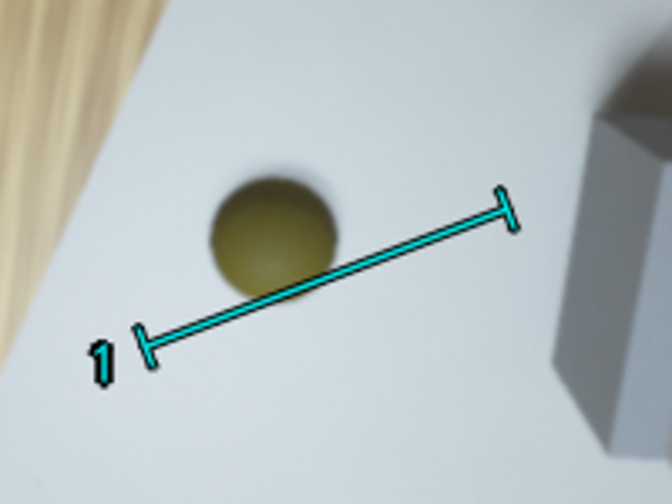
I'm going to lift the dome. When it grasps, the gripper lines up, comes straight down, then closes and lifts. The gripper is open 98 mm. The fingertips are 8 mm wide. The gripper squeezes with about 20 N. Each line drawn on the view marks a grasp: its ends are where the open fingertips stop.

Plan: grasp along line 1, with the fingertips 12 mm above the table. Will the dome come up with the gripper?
No
